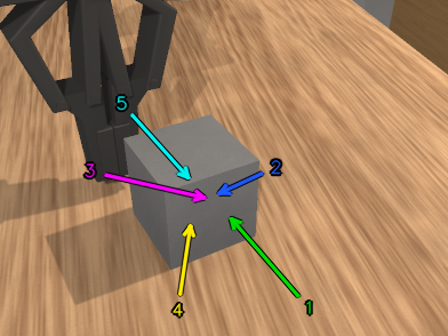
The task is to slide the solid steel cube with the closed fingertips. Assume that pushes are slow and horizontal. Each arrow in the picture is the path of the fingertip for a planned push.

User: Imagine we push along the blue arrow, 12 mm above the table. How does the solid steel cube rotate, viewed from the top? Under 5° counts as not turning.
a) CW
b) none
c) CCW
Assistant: b
